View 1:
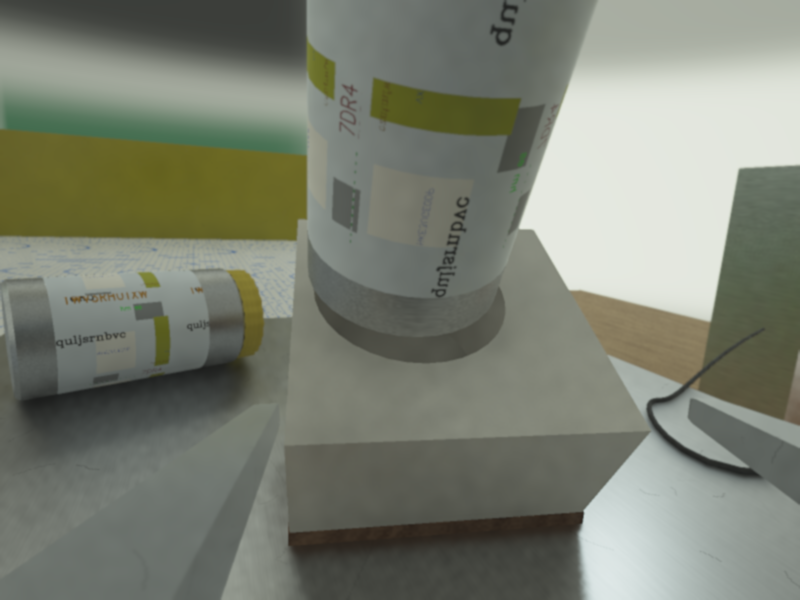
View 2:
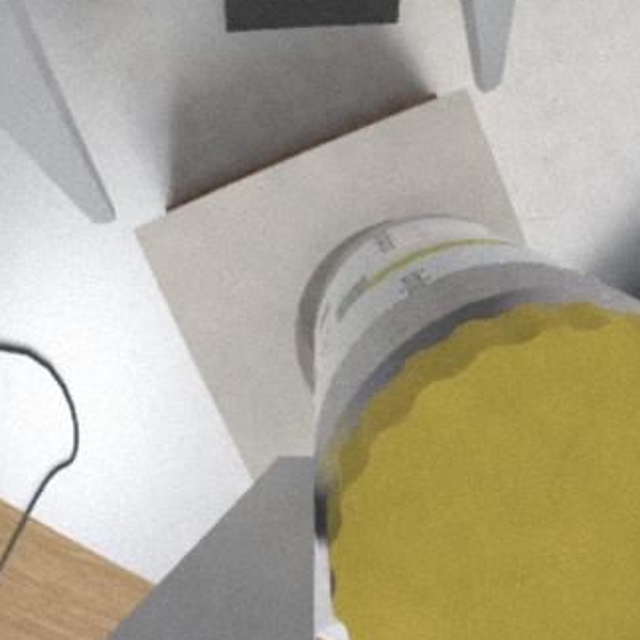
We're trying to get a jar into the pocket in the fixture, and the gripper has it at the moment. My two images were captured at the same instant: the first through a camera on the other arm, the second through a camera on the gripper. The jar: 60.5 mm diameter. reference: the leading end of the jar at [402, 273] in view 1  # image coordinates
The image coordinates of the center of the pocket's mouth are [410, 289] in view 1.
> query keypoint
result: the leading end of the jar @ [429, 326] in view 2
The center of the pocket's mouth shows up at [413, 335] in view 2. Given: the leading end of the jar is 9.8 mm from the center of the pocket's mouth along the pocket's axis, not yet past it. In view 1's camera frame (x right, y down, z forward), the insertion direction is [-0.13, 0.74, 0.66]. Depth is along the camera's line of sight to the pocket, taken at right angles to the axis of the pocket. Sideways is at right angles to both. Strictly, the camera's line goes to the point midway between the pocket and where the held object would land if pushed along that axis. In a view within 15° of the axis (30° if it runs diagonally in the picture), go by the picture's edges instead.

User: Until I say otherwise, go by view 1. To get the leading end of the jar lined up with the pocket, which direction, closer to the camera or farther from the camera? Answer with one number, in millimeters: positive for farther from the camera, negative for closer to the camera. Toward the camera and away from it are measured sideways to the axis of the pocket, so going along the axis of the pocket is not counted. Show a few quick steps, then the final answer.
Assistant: View 1: leading end at [402, 273], pocket at [410, 289]
View 2: leading end at [429, 326], pocket at [413, 335]
Let g be the gap along the axis, d the offset away from view 1's camera, and s the offset to the right in view 1
s ≈ -3.7 mm
In view 1 it looks 4.7 mm out along the axis: 0.77 g + 0.64 d + 0.01 s = 4.7
In view 2 it looks -0.2 mm out along the axis: 0.27 g + 0.91 d - 0.31 s = -0.2
Solving: g = 9.8 mm, d = -4.4 mm
Final answer: 4.4
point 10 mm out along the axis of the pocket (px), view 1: [415, 266]
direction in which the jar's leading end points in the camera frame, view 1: [-0.13, 0.74, 0.66]
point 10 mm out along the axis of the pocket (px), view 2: [417, 344]
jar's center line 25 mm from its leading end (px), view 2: [444, 350]
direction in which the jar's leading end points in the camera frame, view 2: [-0.07, -0.19, 0.98]
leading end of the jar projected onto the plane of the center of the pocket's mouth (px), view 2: [424, 318]
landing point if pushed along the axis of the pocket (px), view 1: [398, 296]

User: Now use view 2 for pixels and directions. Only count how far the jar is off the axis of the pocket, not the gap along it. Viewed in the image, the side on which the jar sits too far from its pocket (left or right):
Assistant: Right

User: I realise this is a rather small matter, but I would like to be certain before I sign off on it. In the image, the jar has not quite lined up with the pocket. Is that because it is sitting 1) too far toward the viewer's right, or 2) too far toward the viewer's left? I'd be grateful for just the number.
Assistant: 1
